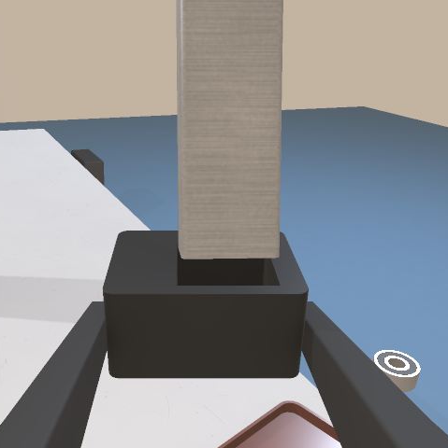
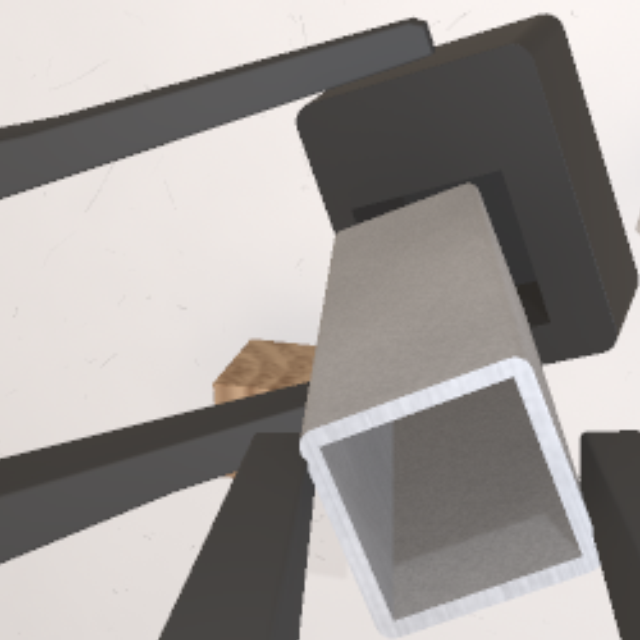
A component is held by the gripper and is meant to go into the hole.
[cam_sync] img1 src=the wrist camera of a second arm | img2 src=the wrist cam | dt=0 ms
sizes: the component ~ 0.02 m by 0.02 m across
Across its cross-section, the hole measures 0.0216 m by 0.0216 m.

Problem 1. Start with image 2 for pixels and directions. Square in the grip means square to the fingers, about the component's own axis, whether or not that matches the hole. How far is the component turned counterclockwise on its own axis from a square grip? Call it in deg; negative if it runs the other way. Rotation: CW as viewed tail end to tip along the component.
20.8
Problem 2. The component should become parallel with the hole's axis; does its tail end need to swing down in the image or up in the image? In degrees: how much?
down, 6.4°
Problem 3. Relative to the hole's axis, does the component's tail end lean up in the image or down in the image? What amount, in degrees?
up, 6.4°
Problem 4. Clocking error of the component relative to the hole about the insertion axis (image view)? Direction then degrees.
CCW 2.6 deg
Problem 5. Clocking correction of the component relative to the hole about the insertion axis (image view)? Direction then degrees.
CW 2.6 deg
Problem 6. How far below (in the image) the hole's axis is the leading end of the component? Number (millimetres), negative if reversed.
0.6
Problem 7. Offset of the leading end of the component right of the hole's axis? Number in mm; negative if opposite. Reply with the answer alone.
-1.9
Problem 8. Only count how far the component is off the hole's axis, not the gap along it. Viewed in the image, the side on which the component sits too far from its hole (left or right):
Left
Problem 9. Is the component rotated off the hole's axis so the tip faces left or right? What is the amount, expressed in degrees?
left, 16.5°
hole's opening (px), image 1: [224, 262]
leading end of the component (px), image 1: [225, 252]
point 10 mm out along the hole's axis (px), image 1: [226, 221]
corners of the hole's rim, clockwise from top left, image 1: [177, 243], [265, 243], [280, 285], [176, 285]
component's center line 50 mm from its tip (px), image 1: [225, 13]
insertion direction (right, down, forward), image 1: [0.00, 0.91, 0.42]
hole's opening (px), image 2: [450, 265]
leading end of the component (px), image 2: [429, 277]
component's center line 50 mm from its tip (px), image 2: [442, 406]
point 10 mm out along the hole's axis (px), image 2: [430, 292]
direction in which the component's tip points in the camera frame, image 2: [0.02, -0.27, 0.96]
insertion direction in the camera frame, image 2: [0.31, -0.36, 0.88]
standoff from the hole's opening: 3.5 mm
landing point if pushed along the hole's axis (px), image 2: [436, 268]
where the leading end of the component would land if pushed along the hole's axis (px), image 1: [224, 266]
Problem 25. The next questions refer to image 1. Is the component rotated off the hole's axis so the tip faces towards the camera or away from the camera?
towards
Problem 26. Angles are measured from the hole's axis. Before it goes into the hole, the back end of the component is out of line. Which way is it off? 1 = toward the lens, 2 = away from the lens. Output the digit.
2
